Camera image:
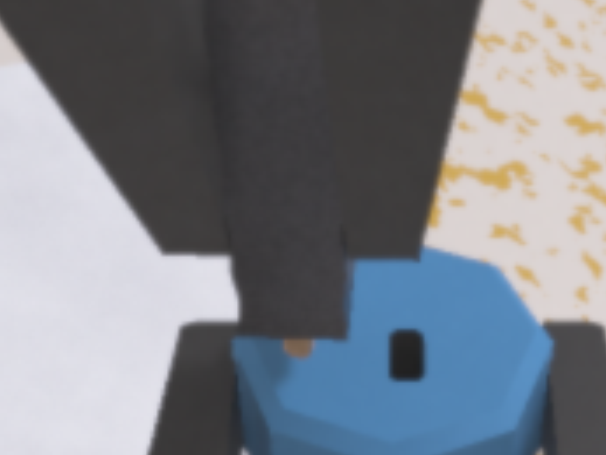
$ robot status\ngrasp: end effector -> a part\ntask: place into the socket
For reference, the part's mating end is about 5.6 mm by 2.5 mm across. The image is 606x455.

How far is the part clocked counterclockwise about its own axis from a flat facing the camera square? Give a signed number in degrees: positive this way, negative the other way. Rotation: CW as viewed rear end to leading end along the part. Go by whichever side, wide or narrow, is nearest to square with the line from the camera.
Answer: -8
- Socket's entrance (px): (406, 355)
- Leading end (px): (301, 339)
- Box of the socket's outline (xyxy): [388, 329, 425, 382]
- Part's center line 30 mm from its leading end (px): (283, 48)
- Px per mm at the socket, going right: 11.4
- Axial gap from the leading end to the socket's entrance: 2.1 mm
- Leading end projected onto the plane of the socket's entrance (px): (302, 356)
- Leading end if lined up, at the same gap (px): (406, 338)
